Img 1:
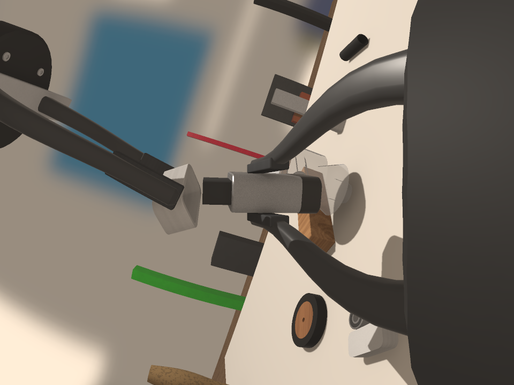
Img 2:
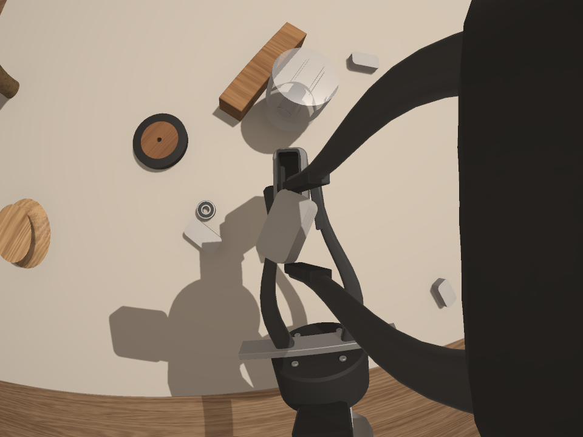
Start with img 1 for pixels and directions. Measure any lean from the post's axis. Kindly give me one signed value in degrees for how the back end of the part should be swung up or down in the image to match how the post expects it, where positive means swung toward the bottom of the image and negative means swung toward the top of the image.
-17°
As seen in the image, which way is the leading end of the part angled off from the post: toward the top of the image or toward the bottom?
top
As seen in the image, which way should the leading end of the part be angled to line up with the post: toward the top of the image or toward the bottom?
bottom
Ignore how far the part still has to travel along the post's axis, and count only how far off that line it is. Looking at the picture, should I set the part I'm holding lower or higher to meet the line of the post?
higher
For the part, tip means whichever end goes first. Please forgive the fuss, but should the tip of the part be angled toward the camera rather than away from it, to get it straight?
No
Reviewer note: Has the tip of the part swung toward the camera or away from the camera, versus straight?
The tip has swung 13° toward the camera.
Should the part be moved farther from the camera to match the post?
Yes
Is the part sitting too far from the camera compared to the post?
No
